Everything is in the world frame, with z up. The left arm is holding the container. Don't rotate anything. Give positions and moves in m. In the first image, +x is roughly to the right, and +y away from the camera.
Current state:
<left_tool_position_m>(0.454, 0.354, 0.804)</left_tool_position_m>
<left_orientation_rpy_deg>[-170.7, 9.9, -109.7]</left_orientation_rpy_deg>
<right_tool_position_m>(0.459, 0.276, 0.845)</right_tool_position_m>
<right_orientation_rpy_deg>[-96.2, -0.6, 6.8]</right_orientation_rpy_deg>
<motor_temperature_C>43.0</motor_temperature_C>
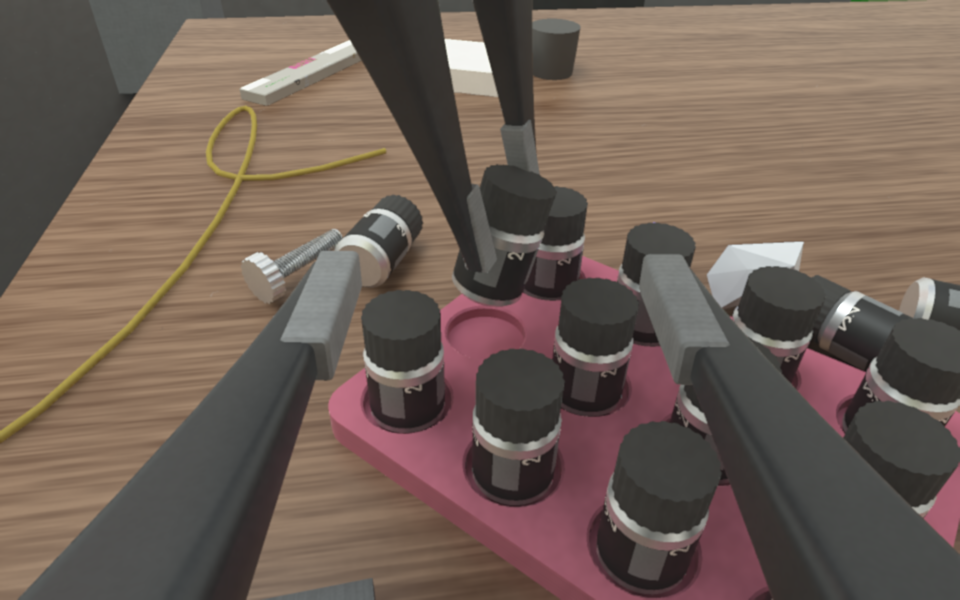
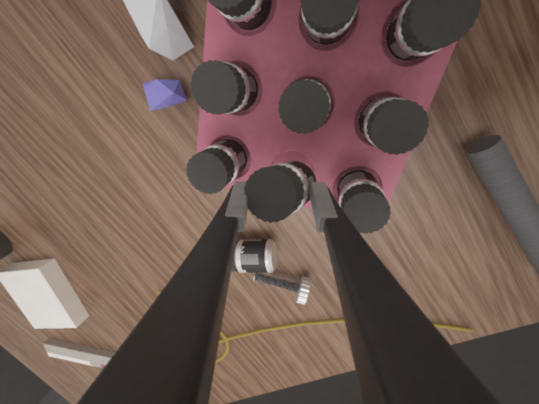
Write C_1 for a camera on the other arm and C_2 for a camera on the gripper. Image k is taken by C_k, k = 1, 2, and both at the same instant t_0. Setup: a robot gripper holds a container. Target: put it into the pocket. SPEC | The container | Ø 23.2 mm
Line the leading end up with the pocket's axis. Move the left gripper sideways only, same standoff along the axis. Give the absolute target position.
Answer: (0.454, 0.359, 0.804)
